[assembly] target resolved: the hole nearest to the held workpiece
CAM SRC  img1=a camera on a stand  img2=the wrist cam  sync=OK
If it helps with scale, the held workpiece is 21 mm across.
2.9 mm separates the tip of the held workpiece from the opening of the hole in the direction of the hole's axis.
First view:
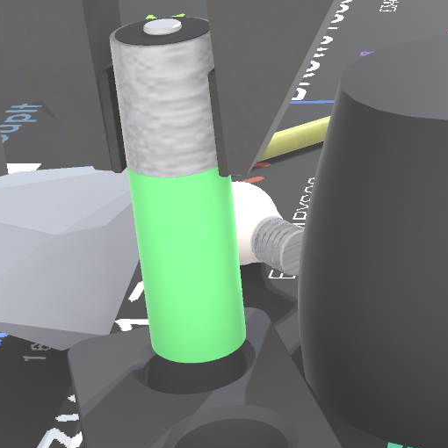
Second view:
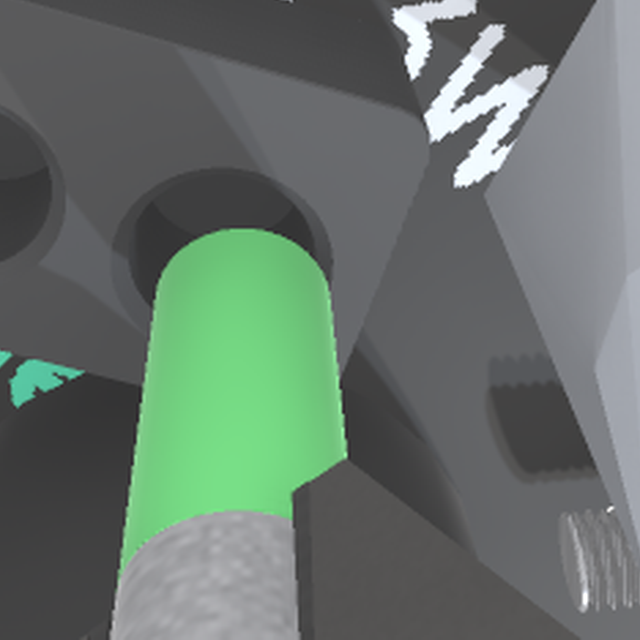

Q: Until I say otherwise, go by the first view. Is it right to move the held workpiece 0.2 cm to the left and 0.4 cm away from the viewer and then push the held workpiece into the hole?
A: Not yet. That move goes the wrong way. Move the held workpiece 0.2 cm to the left and 0.4 cm toward the viewer. Then push it straight in.
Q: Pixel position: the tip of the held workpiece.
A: (199, 339)
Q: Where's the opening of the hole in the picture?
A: (194, 360)
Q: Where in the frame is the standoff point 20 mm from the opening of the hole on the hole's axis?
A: (183, 279)
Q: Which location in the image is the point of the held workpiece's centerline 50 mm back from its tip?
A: (174, 126)
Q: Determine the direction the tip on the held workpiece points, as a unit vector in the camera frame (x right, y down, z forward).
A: [0.08, 0.89, 0.44]
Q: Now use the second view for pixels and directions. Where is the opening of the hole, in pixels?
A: (221, 266)
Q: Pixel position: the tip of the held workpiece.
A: (242, 301)
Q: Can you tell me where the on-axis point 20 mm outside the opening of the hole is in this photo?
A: (218, 372)
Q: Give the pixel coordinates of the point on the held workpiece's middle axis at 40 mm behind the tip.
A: (239, 574)
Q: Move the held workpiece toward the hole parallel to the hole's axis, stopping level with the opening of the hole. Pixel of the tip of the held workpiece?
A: (242, 287)
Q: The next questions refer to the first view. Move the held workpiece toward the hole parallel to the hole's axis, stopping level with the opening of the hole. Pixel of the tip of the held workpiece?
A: (200, 350)
